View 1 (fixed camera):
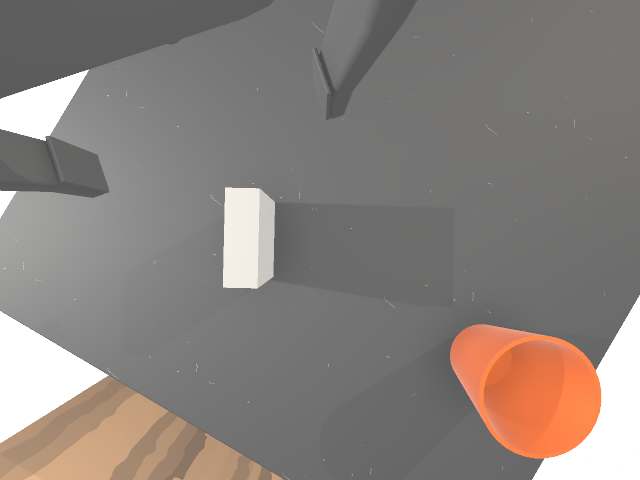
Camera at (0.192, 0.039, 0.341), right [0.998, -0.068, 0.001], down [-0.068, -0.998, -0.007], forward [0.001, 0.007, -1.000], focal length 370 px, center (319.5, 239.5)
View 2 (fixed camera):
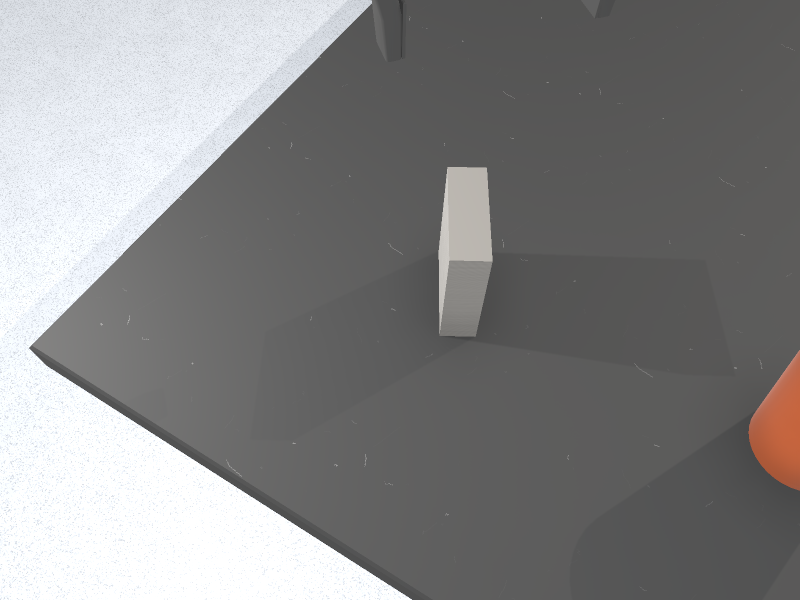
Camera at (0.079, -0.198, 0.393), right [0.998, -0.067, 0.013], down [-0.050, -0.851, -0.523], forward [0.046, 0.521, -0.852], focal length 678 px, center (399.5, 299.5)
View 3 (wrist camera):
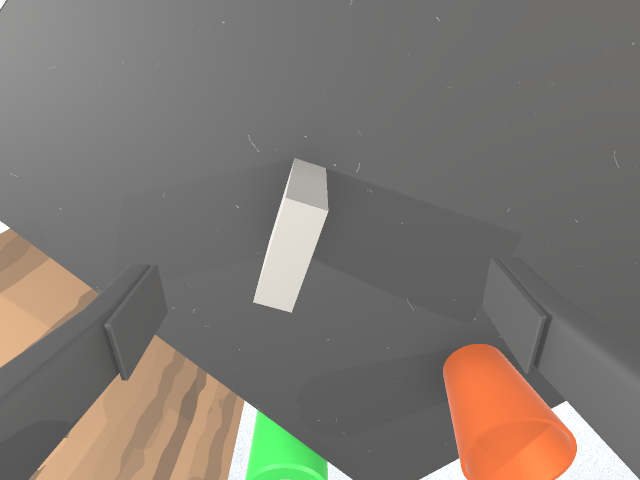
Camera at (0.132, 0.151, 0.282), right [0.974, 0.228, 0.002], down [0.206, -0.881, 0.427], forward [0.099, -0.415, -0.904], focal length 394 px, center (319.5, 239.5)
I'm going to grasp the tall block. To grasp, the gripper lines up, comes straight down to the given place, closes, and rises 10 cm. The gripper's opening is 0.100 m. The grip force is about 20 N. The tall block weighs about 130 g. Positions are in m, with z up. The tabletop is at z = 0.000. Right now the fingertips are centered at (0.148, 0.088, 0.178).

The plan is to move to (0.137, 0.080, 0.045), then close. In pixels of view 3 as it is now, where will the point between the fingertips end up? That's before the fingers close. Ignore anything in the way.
(300, 179)

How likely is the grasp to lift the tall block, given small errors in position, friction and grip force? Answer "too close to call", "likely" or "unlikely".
likely
